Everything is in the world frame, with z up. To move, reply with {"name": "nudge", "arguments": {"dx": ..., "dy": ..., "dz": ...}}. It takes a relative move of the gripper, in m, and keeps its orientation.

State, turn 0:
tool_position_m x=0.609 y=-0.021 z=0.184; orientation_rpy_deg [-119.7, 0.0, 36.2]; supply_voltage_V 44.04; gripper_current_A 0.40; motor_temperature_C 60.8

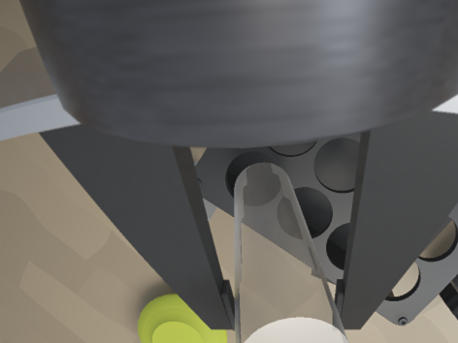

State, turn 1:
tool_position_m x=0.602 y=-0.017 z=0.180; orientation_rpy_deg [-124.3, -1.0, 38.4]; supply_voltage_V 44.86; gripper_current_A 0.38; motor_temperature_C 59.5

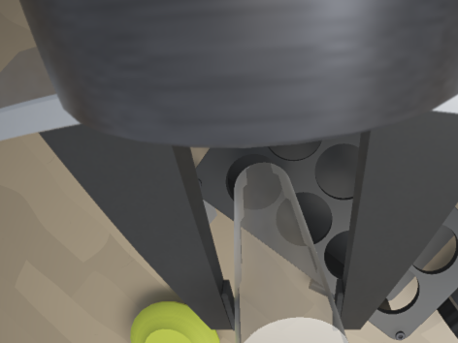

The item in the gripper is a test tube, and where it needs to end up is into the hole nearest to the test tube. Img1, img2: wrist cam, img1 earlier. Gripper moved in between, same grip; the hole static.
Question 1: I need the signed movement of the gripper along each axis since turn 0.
x=-0.007 y=0.004 z=-0.004
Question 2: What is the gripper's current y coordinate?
-0.017
